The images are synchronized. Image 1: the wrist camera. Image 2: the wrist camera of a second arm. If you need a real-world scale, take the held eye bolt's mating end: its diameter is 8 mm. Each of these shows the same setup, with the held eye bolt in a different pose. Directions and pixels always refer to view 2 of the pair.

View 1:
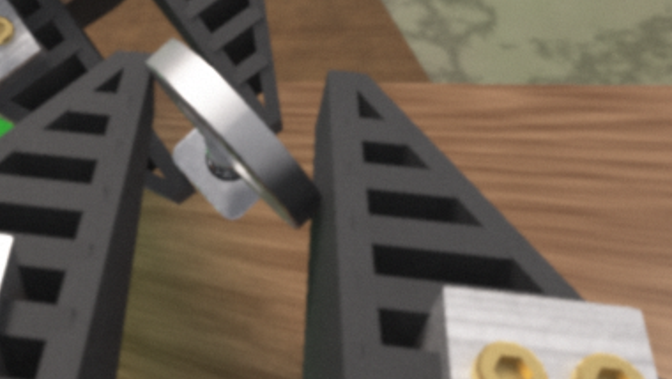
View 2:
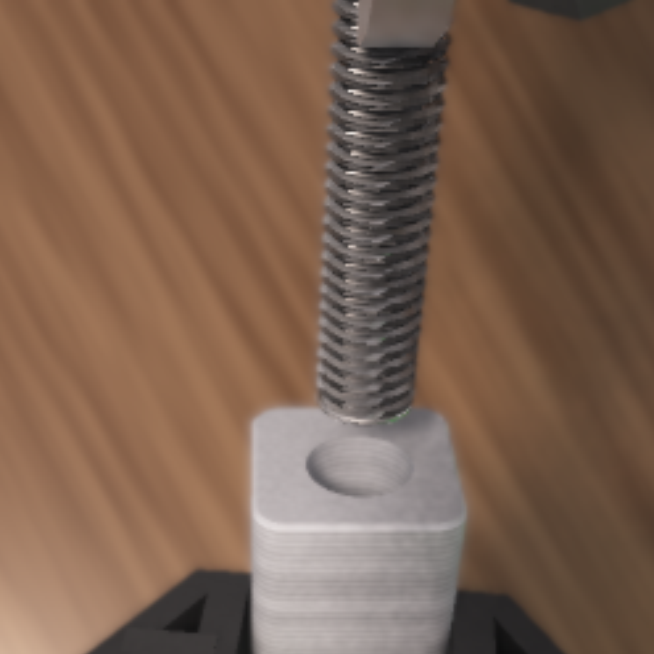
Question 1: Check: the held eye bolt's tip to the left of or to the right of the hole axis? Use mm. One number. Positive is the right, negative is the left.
0
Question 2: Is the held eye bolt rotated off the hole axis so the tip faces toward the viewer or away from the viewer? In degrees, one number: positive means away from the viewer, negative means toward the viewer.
0
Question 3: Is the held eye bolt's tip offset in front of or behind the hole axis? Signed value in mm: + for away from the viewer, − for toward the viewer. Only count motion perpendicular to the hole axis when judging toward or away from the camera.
0
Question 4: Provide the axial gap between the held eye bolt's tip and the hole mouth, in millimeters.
6 mm

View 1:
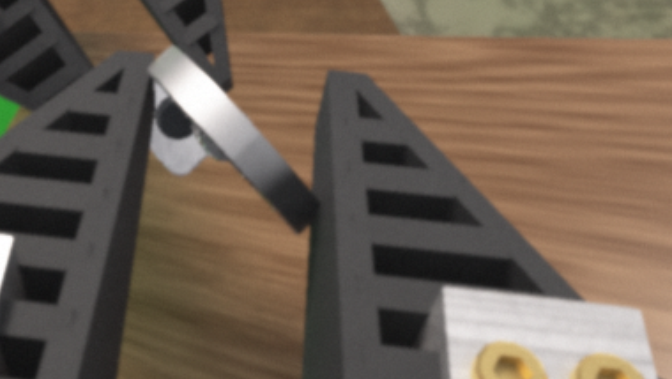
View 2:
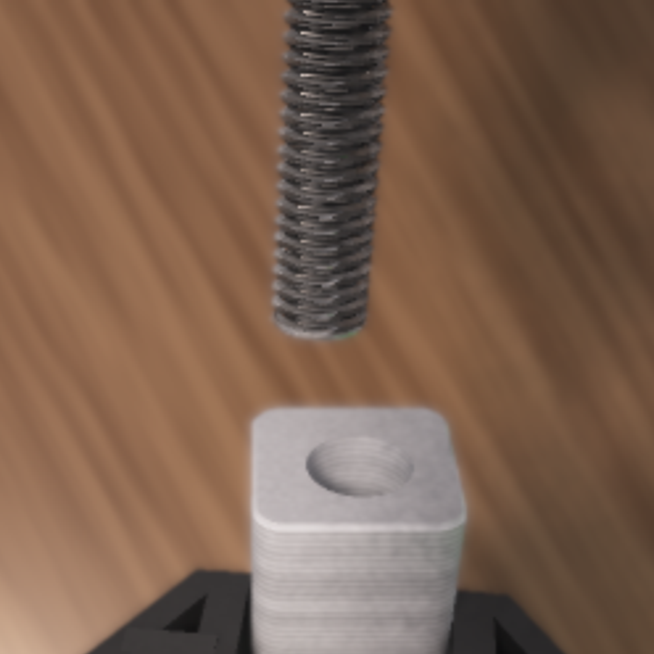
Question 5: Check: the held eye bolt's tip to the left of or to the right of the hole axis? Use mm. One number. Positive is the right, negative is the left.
-4
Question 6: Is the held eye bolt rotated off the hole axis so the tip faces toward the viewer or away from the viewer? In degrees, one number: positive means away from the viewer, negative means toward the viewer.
-5
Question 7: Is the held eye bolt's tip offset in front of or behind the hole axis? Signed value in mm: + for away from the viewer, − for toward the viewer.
+6
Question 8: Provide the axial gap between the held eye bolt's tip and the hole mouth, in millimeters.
10 mm

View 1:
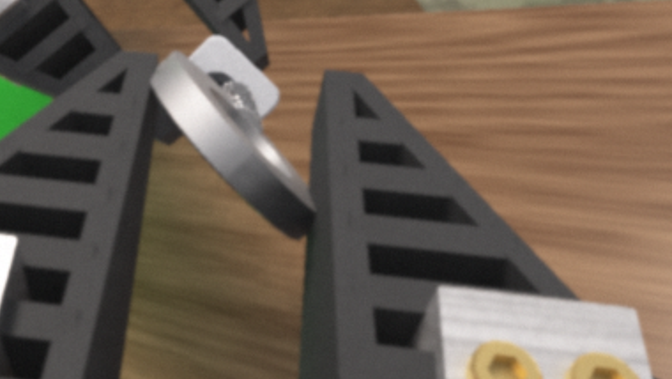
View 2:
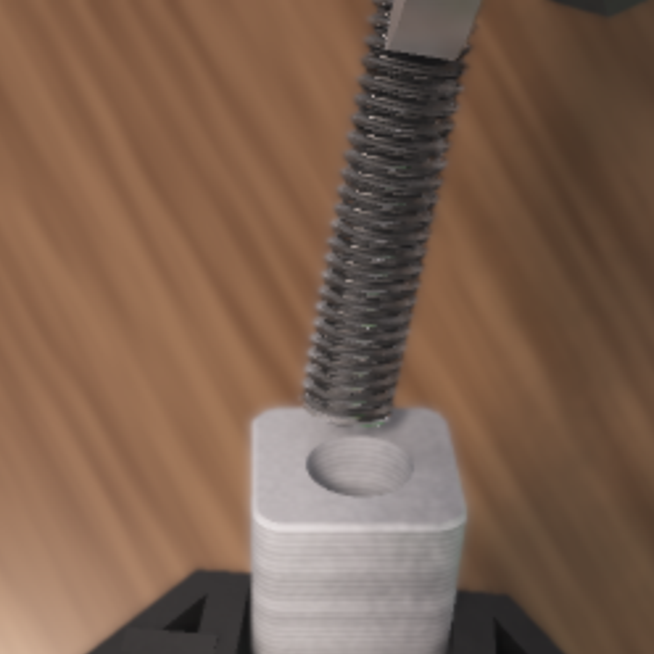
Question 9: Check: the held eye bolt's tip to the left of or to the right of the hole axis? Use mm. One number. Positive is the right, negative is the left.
-2
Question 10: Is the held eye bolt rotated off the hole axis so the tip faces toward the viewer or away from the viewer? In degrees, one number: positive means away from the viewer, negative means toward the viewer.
-9
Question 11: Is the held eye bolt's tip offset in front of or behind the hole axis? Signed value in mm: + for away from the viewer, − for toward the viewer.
+3
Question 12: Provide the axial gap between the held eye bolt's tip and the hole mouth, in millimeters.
3 mm

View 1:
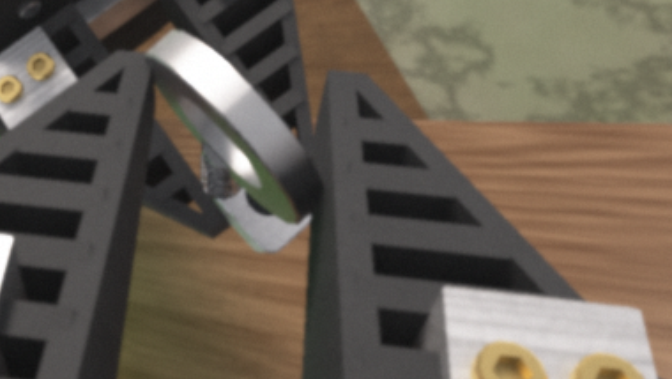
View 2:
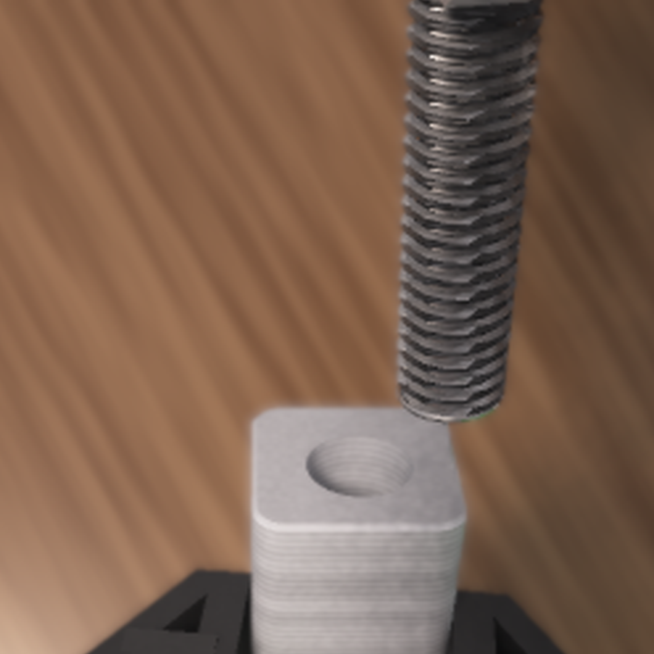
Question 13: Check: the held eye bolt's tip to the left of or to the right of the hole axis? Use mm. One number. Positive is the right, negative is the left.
+6
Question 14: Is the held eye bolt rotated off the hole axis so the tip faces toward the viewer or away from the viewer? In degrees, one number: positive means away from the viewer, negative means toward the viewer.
+3
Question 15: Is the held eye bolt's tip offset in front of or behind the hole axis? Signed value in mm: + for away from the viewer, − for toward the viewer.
-6
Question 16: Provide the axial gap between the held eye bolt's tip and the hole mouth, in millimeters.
11 mm
